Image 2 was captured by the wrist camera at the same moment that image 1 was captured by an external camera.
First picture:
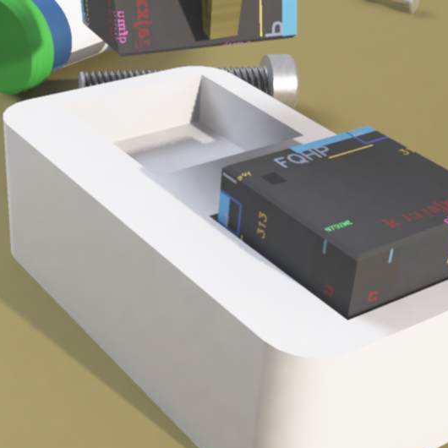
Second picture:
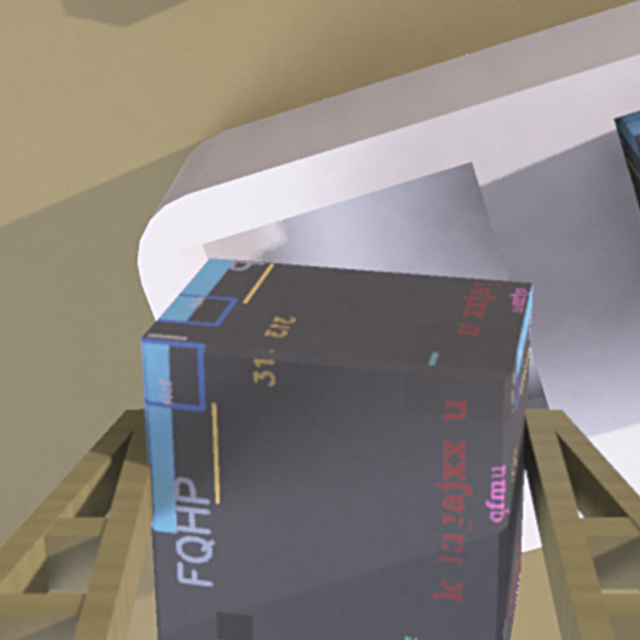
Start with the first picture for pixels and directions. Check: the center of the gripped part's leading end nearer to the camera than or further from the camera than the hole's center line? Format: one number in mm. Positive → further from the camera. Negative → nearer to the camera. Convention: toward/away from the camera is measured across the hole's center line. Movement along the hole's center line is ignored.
-0.1
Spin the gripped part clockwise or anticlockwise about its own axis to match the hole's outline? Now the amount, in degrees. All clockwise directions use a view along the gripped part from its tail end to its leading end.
18° anticlockwise
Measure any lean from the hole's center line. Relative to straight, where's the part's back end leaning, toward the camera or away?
It's leaning away from the camera.
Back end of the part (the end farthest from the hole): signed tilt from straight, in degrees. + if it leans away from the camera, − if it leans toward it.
9°
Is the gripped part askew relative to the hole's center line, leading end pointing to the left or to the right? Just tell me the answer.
Right
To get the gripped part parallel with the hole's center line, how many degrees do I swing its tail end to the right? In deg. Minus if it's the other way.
6
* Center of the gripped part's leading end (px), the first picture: (183, 31)
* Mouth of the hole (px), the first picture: (181, 120)
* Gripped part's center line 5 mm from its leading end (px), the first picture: (182, 8)
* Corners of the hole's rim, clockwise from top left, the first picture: (61, 105), (201, 74), (304, 135), (156, 176)
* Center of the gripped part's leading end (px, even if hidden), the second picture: (368, 414)
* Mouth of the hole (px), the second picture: (371, 343)
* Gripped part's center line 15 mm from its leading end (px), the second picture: (341, 479)
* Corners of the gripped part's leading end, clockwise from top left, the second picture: (217, 261), (526, 285), (515, 564), (227, 529)
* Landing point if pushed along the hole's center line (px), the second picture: (370, 347)
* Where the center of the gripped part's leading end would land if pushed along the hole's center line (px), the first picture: (179, 120)
